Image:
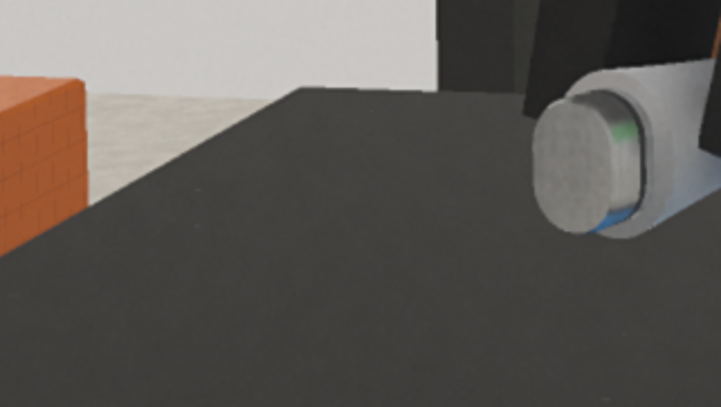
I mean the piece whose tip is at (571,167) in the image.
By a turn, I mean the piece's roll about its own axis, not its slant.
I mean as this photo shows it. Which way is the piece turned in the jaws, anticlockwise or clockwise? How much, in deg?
anticlockwise, 4 deg

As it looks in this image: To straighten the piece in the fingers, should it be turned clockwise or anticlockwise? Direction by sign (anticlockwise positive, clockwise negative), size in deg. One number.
-4
